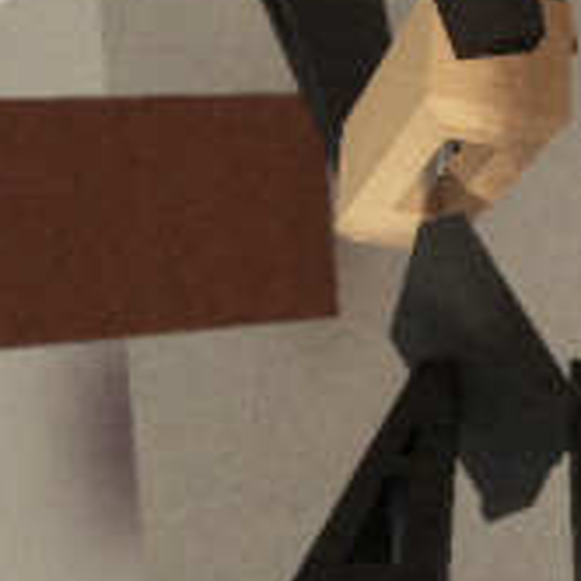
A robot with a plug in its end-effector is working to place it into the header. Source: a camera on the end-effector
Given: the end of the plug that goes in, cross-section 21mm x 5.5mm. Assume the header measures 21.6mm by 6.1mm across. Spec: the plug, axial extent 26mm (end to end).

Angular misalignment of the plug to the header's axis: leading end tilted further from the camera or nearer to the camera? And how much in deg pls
13.5 degrees further
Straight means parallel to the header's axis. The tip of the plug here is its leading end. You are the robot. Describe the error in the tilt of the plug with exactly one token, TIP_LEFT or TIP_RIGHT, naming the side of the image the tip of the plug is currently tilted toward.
TIP_LEFT
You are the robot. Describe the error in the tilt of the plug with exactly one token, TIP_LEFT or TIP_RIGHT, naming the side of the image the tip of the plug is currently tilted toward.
TIP_LEFT
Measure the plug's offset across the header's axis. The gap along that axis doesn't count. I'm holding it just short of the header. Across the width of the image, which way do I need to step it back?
To the right.
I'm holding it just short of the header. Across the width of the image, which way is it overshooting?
To the left.
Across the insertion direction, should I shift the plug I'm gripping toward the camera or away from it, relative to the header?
I should shift it toward the camera.
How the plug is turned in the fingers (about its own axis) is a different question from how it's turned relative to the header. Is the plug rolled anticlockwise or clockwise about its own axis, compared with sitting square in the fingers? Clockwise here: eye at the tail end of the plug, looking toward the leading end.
Clockwise
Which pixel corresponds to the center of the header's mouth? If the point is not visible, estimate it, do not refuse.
(443,180)
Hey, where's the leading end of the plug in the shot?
(423,274)
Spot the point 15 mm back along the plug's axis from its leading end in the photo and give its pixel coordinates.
(486,381)
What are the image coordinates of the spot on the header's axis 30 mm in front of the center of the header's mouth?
(428,446)
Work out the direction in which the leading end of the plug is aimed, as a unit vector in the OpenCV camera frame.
[-0.49, -0.75, 0.46]
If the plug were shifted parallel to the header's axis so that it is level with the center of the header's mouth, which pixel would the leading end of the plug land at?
(427,194)
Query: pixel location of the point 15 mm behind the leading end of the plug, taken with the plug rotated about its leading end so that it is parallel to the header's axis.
(415,406)
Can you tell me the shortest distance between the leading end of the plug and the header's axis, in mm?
5
